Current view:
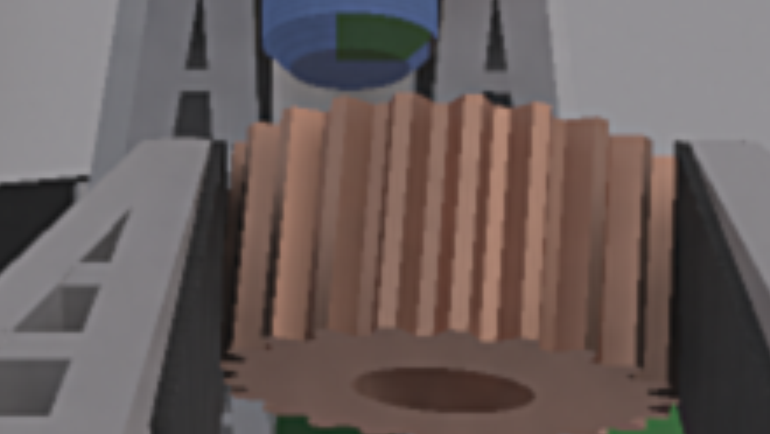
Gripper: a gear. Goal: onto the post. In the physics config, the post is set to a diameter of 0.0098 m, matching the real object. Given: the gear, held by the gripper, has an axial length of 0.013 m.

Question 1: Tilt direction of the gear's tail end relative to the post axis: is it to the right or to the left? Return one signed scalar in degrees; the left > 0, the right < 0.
4.5
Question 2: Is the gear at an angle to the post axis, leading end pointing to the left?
no
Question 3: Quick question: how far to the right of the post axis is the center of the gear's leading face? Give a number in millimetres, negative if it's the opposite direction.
6
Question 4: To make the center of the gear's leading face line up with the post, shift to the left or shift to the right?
left
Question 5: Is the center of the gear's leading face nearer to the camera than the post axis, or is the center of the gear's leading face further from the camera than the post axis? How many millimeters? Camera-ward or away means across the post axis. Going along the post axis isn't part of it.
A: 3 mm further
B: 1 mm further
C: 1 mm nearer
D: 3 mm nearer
A
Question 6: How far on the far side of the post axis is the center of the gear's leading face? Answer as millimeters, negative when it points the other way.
3
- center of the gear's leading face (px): (457, 173)
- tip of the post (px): (350, 69)
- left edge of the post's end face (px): (289, 70)
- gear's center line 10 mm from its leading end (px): (446, 345)
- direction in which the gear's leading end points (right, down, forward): [0.07, -0.94, 0.33]
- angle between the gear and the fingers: 53.6°
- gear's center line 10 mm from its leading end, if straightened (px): (460, 346)
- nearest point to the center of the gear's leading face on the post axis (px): (350, 155)
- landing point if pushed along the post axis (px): (456, 89)
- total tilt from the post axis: 4.5°
